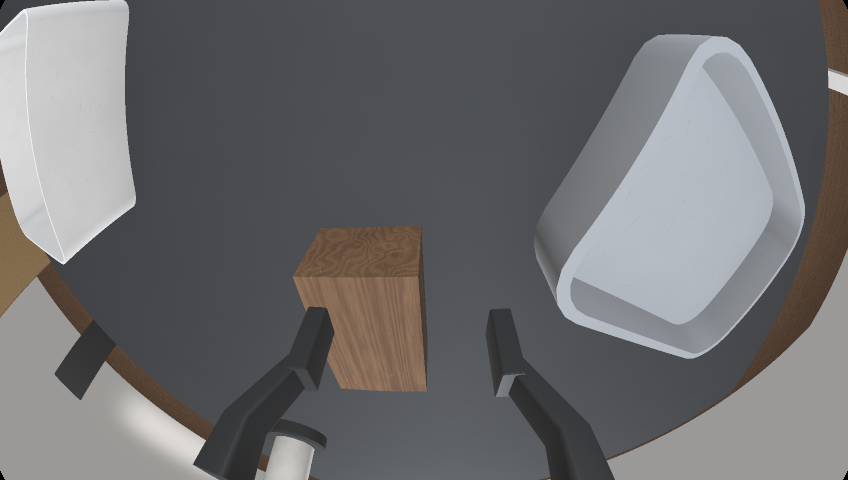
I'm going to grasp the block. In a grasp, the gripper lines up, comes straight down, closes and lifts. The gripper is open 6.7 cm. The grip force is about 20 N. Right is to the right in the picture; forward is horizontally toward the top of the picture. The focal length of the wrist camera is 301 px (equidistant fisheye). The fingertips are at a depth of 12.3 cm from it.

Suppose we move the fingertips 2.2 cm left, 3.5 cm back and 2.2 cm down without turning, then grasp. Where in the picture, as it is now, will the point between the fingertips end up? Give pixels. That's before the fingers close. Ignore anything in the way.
(372, 334)

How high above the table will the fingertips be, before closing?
3.6 cm

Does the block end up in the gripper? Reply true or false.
true

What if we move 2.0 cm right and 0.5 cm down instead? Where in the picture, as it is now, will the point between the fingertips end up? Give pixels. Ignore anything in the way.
(453, 315)

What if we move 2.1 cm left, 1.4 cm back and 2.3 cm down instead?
(370, 306)
